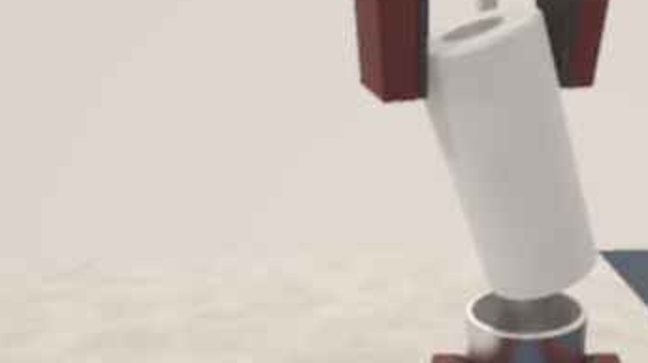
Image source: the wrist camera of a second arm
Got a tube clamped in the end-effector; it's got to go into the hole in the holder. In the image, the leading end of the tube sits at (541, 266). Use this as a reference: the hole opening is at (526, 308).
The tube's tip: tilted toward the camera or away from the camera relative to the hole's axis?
away
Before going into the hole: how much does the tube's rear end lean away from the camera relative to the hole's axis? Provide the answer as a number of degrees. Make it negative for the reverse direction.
-9.7
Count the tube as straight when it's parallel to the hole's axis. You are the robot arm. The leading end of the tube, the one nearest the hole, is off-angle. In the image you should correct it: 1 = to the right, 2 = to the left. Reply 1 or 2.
2
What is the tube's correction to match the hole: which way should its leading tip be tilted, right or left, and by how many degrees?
Left, 15.5 degrees
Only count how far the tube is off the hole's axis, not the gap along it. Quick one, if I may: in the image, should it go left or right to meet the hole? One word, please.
left
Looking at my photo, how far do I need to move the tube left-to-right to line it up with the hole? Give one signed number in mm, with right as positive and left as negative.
-4 mm
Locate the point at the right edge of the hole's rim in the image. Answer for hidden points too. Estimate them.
(581, 309)
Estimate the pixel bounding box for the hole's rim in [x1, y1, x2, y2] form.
[471, 287, 581, 333]
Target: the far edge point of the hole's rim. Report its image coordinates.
(527, 287)
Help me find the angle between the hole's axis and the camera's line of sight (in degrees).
65.2 degrees
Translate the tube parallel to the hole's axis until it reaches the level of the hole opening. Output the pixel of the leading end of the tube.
(540, 309)
